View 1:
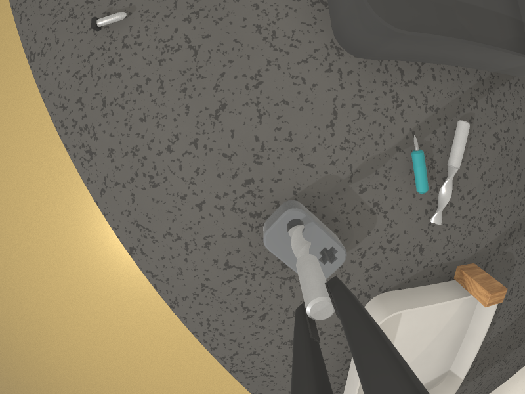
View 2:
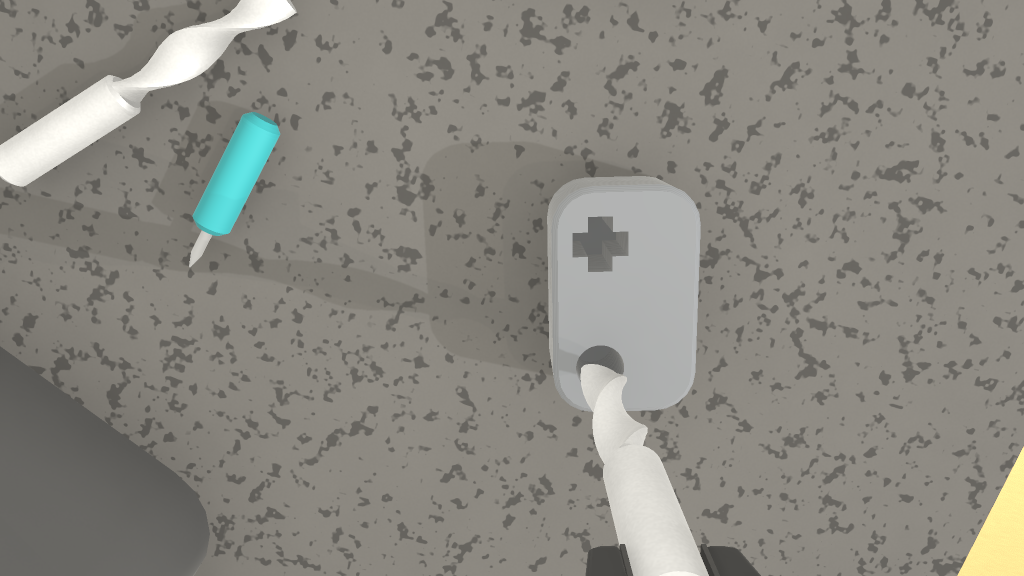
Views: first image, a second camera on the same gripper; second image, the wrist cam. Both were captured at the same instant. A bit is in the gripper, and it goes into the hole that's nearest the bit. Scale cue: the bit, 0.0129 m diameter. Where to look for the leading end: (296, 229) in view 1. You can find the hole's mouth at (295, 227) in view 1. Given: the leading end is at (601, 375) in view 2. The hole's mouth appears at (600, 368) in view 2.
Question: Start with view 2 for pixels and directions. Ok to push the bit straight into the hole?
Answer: Yes. It's lined up and straight, so slide it straight in.
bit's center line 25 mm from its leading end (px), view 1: (300, 242)
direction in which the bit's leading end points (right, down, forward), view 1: [0.00, -0.24, 0.97]
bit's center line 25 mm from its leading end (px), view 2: (613, 411)
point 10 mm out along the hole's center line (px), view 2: (604, 380)
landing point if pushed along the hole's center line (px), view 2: (599, 369)
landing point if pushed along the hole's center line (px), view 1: (295, 227)
